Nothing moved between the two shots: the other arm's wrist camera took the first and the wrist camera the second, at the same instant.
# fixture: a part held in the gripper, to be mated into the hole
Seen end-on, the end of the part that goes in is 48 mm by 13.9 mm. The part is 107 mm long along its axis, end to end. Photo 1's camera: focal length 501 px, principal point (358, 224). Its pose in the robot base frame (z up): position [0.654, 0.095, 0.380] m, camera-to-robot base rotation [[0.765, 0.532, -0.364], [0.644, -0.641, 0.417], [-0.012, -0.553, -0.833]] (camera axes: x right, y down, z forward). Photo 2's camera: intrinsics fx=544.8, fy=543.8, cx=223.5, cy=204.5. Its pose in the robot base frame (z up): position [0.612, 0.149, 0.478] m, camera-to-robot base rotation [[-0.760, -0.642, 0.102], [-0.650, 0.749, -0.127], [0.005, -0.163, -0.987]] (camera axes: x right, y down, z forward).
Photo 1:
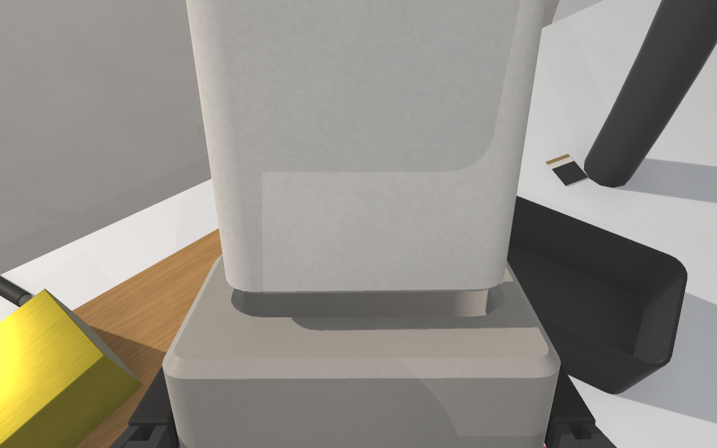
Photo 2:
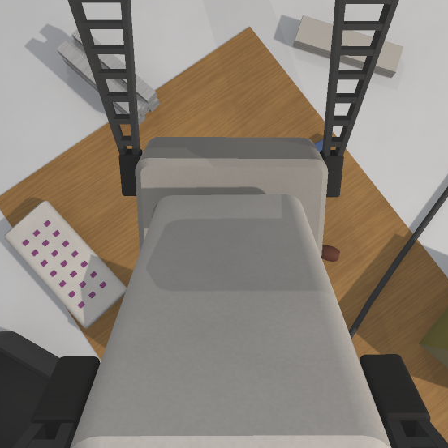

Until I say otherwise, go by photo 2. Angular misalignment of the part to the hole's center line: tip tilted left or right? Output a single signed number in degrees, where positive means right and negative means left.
0
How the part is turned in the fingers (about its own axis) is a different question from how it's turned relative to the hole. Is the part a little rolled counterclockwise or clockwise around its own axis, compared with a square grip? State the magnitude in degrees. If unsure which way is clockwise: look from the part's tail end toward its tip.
0 degrees
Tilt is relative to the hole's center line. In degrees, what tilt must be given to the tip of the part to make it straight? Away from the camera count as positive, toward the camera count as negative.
-2°
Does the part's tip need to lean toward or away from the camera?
It needs to lean toward the camera.
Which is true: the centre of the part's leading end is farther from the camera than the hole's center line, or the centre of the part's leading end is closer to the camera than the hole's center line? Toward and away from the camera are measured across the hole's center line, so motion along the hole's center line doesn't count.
closer
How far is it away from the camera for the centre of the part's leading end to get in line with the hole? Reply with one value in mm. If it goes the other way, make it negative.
5.9
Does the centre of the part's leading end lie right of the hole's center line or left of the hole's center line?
right
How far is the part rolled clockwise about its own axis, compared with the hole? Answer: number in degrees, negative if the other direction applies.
-1
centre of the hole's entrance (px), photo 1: (367, 289)
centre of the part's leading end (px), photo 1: (365, 274)
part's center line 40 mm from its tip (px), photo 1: (366, 34)
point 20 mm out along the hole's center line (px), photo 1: (367, 193)
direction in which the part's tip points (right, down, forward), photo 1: [0.00, 0.89, 0.45]
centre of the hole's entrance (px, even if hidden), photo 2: (227, 221)
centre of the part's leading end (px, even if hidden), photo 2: (229, 213)
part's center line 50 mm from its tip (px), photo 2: (229, 287)
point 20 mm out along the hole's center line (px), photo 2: (227, 247)
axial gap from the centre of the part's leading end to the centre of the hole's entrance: 7.0 mm
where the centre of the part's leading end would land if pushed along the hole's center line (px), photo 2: (229, 205)
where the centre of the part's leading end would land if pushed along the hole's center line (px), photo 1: (365, 307)
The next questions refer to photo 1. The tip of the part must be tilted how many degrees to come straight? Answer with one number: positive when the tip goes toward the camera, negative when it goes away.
+2°
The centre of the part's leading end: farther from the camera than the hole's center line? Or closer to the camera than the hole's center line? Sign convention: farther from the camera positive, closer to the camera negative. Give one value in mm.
-5.9
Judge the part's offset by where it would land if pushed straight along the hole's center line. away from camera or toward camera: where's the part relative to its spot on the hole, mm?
toward camera, 5.9 mm
